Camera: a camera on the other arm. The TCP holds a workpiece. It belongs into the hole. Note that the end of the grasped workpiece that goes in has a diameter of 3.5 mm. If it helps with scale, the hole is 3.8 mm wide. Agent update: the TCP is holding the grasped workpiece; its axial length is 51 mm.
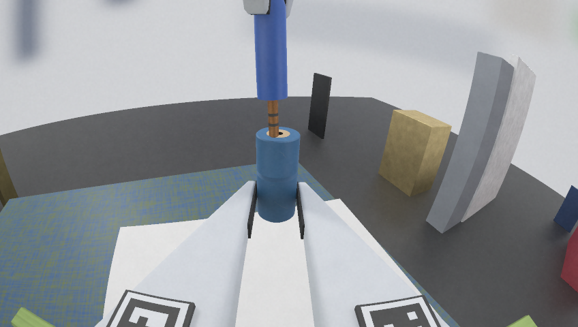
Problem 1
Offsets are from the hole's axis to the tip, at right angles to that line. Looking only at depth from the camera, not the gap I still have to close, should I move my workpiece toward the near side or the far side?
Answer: Toward the far side.
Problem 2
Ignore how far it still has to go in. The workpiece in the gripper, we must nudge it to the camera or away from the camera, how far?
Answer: Away from the camera, 8.5 mm.
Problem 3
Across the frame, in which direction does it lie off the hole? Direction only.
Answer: left
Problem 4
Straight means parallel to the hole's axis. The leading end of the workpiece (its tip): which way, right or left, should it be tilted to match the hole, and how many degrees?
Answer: Left, 4°
